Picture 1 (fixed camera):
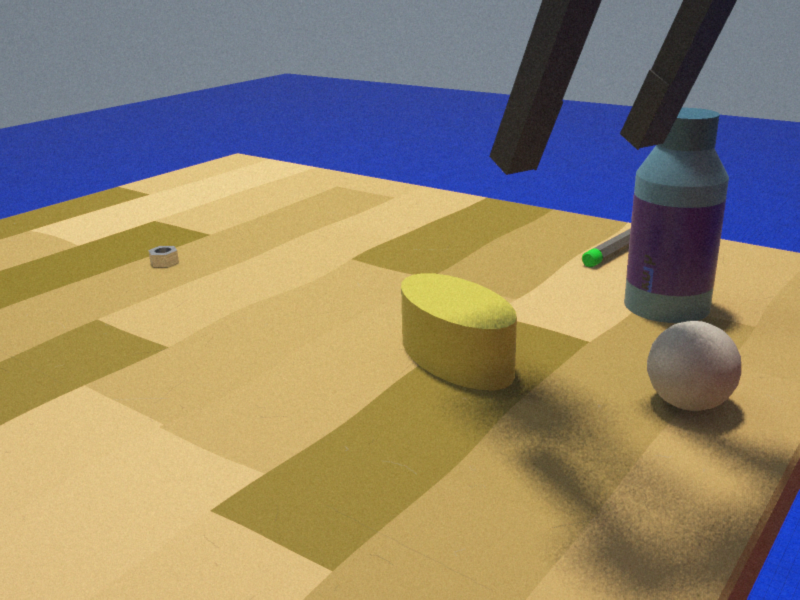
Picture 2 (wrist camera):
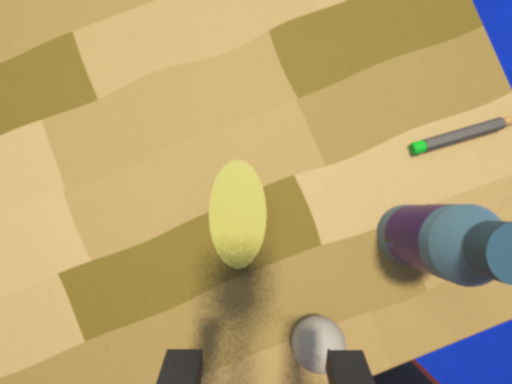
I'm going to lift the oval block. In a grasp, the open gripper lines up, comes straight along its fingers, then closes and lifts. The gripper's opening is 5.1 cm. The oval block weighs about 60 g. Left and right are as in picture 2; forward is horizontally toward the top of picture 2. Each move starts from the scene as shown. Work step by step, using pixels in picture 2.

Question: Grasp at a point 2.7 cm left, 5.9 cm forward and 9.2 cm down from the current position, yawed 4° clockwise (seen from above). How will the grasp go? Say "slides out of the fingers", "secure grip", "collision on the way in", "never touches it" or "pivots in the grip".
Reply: Open fingertips: [188, 208] and [259, 214]
Their height above the table: 1.6 cm
Way in: a finger hits the oval block at [258, 232].
Answer: collision on the way in

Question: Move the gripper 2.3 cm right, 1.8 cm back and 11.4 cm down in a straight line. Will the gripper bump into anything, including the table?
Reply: Path of the gripper's tip: [264, 357] to [290, 310]
Height above the table: 10.8 cm to -0.6 cm
After 8.2 cm, a finger hits the ball at [323, 325].
Answer: Yes

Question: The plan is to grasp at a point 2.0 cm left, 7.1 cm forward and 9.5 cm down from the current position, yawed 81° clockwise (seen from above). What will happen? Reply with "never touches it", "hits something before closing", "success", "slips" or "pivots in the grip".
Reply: Open fingertips: [228, 160] and [239, 229]
Their height above the table: 1.3 cm
Way in: a finger hits the oval block at [217, 234].
Answer: hits something before closing

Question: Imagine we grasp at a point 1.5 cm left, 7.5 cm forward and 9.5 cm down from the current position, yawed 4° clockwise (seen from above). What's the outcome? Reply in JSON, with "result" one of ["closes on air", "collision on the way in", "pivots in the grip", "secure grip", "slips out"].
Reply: Open fingertips: [205, 186] and [274, 192]
Their height above the table: 1.3 cm
Way in: clear.
The fingers overlap it by 2.2 cm from their tips.
Width at the pads: 3.8 cm
Once gripped, the pads press on it about 5° from head-on.
Weight: about 60 g
Center of mass: [238, 213]
The pads can hold that.
Answer: {"result": "secure grip"}

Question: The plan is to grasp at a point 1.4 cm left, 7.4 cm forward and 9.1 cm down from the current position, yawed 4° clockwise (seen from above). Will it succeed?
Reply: Open fingertips: [206, 188] and [276, 193]
Their height above the table: 1.7 cm
Way in: clear.
The fingers overlap it by 1.7 cm from their tips.
Width at the pads: 3.7 cm
Once gripped, the pads press on it about 5° from head-on.
Weight: about 60 g
Center of mass: [238, 213]
The pads can hold that.
Answer: Yes.
